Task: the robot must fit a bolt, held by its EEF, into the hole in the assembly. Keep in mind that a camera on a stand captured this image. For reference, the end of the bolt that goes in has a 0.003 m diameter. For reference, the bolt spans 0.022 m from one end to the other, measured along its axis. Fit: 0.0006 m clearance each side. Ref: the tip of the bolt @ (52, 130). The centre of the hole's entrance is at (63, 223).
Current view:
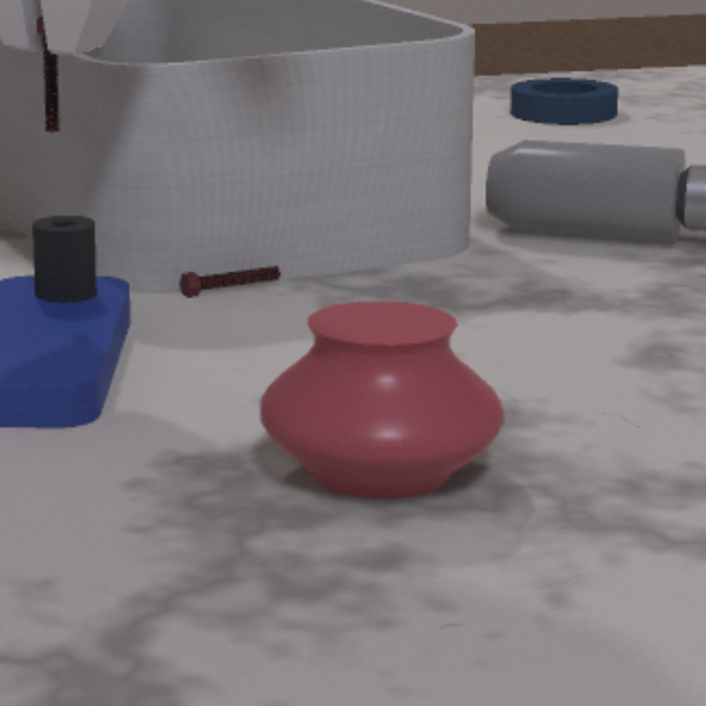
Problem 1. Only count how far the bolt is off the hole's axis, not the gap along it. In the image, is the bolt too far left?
Yes

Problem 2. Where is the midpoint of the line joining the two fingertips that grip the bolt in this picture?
(53, 50)

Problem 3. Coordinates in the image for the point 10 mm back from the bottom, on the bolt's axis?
(51, 79)

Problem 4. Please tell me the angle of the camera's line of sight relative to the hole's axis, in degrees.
75.6 degrees

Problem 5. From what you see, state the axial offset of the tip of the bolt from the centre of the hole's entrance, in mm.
18 mm

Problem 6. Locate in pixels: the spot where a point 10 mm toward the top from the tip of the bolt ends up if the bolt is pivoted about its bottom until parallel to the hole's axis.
(51, 79)

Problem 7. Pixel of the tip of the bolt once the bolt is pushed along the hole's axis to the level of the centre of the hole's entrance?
(55, 222)

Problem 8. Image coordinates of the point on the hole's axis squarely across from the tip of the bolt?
(61, 131)

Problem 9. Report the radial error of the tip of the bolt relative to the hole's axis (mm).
2 mm
